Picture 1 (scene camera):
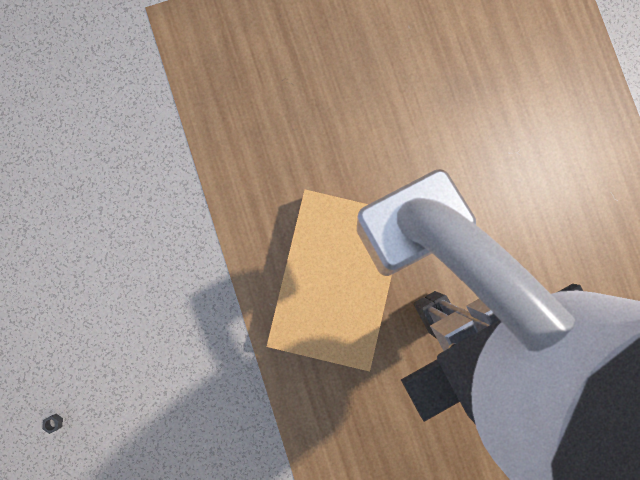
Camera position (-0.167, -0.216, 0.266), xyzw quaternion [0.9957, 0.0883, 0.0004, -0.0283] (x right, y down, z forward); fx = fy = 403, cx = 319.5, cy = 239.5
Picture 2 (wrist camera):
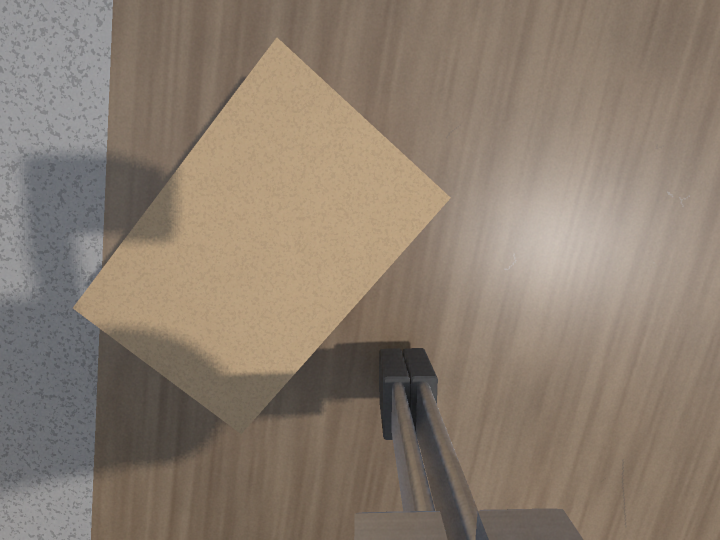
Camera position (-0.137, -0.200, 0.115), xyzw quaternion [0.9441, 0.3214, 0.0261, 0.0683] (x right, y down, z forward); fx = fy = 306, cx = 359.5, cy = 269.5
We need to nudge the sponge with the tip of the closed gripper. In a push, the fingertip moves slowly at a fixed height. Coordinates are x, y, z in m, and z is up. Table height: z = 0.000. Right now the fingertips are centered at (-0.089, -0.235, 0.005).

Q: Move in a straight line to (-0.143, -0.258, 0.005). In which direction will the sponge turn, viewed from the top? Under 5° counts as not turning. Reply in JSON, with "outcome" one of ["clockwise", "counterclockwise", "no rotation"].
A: {"outcome": "clockwise"}
